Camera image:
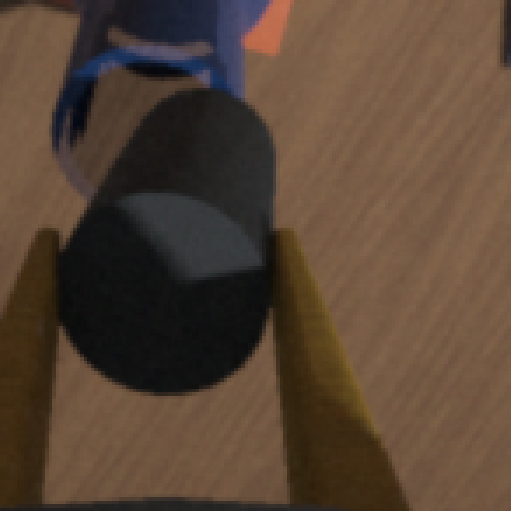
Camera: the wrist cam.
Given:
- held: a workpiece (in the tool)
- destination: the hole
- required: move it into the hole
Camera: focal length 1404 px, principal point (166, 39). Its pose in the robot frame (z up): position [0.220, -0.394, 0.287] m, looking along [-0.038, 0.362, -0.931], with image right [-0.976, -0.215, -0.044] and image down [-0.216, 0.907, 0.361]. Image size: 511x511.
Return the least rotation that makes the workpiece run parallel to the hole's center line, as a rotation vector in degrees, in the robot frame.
[-6, -6, 0]
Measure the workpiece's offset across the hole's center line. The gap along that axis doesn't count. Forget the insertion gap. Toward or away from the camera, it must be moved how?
Toward the camera
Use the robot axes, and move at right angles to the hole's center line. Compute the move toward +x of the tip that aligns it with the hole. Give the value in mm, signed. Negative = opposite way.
8
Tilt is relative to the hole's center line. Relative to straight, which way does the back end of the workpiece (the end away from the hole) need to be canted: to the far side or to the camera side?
Far side
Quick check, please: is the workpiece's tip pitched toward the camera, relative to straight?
No
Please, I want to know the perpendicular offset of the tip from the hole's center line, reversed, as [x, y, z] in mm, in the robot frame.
[7.5, 0.0, 0.0]
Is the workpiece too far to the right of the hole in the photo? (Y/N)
Y
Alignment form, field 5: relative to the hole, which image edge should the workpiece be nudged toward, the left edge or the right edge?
Left edge
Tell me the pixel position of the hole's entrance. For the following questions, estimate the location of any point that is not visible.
(148, 135)
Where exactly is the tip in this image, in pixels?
(203, 157)
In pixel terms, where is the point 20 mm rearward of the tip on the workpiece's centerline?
(187, 211)
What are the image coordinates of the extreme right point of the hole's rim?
(228, 142)
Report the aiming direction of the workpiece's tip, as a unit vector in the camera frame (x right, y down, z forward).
[0.12, -0.23, 0.96]
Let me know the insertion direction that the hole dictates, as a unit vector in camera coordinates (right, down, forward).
[0.04, -0.36, 0.93]
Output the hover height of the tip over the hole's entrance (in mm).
3
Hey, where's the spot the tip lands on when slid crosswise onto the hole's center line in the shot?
(147, 145)
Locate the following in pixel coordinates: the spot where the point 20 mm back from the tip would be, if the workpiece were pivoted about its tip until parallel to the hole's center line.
(200, 232)
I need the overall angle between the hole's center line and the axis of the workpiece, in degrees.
9
